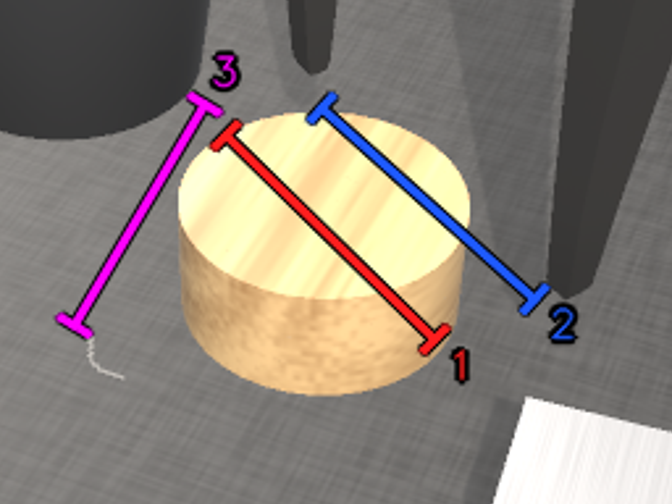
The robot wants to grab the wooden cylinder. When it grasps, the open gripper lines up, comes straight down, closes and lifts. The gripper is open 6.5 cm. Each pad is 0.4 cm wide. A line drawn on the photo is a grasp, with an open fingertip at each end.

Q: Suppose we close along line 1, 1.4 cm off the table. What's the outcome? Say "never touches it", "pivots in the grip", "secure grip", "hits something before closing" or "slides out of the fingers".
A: secure grip
